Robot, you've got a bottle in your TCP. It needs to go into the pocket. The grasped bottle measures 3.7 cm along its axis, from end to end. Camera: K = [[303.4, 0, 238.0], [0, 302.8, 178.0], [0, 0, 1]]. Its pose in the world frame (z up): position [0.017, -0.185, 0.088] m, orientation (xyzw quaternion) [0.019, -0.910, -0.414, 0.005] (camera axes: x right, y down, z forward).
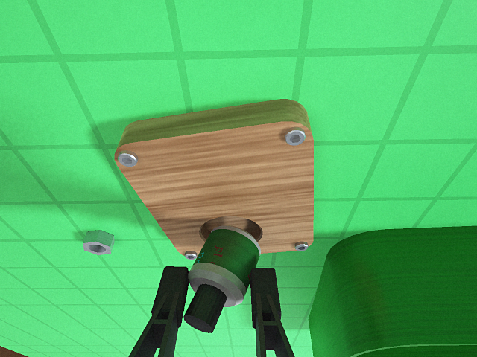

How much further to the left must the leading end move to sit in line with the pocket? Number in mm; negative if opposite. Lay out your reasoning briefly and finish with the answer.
Leading end at (236, 240), pocket at (230, 234)
Gap along the axis ≈ 3.5 mm
Pushed straight in, it lands at (236, 233)
Its miss has a component of 5.9 px to the right
Scale that way ≈ 2.31 px/mm
Offset = 5.9 / 2.31 = 2.6 mm
Final answer: 2.6
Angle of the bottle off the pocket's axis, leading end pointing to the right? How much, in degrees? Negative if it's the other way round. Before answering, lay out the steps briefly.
Leading end at (236, 240)
30 mm back along its center line: (206, 305)
If it were straight, that would be at (235, 314)
The difference has a component of 29.3 px to the left
At about 2.8 px/mm, that's 29.3 / 2.8 = 10.5 mm
Its rear end leans asin(10.5 / 30) = 20° that way, so its leading end points to the right
Final answer: 20
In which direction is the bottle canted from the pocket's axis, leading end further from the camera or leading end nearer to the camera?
Further
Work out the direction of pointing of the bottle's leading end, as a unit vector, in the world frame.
[-0.35, 0.09, -0.93]
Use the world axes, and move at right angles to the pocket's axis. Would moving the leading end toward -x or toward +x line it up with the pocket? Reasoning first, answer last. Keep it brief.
Move to the right ≈ -2.5 mm, along [-1.00, -0.02, 0.00]
Move further from the camera ≈ 0.7 mm, along [-0.02, 1.00, 0.00]
x: -2.5 × -1.0 + 0.7 × -0.02 = 2.5 mm
Final answer: +x
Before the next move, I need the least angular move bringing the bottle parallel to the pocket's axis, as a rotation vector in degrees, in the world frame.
[-5, -21, 0]
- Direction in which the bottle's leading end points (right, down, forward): [0.35, -0.64, 0.69]
